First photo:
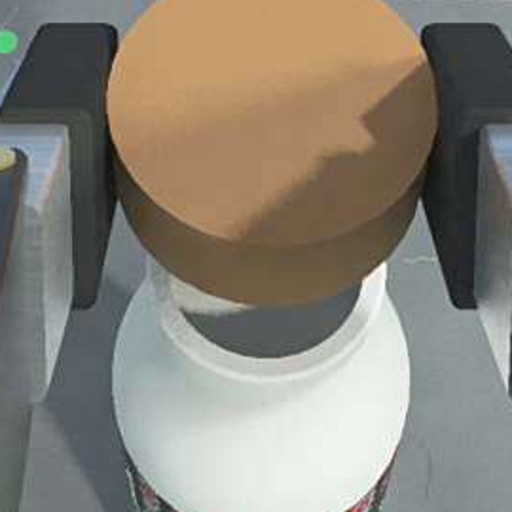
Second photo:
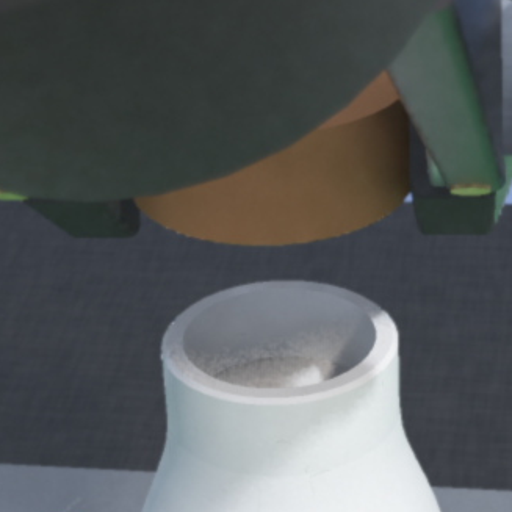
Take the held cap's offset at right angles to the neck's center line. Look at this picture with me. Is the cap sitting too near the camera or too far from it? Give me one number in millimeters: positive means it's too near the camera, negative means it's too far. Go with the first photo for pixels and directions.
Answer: -2.4 mm
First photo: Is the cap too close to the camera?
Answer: No.
